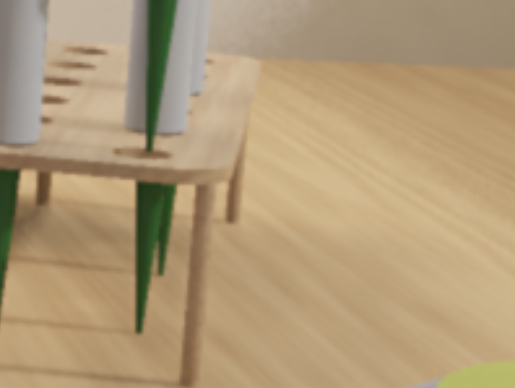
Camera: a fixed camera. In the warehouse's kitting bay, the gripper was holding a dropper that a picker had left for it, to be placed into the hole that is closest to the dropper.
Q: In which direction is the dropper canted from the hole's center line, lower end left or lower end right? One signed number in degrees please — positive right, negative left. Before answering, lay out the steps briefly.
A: Lower end at [148, 151]
30 mm back along its center line: [160, 28]
If it were straight, that would be at [158, 28]
The difference has a component of 1.6 px right
At about 4.16 px/mm, that's 1.6 / 4.16 = 0.4 mm
Its tail end leans asin(0.4 / 30) = 1° that way, so its lower end points left
Answer: -1

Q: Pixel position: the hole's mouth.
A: [142, 153]

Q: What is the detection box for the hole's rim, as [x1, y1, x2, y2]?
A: [112, 147, 173, 159]

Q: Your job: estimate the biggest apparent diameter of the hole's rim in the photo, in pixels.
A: 61 px

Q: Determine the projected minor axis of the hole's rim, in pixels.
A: 11 px

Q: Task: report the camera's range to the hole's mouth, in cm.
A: 55.9 cm

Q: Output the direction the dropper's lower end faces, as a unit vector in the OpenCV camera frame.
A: [-0.09, 0.98, 0.16]

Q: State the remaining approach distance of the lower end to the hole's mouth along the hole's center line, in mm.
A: 0.2 mm

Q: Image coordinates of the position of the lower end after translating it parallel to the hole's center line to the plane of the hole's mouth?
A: [148, 151]
